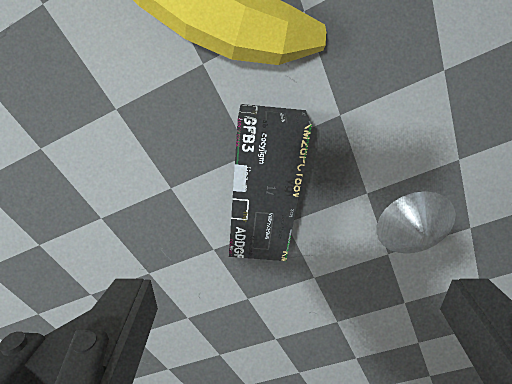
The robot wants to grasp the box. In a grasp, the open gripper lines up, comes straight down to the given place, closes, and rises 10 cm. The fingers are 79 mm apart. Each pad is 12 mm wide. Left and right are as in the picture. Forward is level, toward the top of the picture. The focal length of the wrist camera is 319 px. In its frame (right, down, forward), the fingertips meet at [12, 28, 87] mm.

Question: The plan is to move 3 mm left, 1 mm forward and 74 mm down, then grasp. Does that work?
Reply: No

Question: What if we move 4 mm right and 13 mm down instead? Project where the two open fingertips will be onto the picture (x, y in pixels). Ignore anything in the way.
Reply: [178, 261] and [435, 260]

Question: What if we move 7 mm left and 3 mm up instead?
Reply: [124, 301] and [421, 301]
